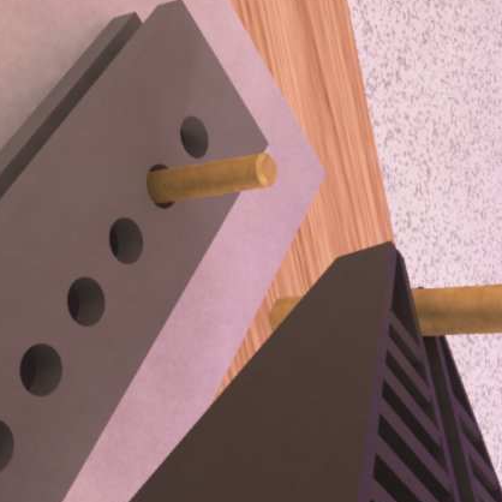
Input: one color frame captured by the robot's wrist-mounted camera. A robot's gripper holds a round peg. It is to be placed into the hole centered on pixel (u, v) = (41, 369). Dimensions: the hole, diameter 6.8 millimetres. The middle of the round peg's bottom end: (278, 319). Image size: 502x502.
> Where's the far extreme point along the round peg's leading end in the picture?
(287, 318)

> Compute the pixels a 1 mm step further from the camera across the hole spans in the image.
6.3

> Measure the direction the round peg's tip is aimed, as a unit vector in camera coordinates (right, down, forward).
[-0.89, 0.06, 0.45]

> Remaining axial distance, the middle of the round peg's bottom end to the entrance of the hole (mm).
35.5 mm

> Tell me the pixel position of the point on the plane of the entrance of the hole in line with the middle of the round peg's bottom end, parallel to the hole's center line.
(55, 333)

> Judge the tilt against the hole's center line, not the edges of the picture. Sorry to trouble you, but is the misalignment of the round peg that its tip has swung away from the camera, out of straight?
No

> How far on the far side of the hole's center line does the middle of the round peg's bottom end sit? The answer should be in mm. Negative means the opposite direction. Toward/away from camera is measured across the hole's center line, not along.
2.4

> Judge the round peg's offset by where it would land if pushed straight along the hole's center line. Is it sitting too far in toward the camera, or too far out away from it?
Too far out away from it

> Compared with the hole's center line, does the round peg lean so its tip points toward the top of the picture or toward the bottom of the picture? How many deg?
1° up
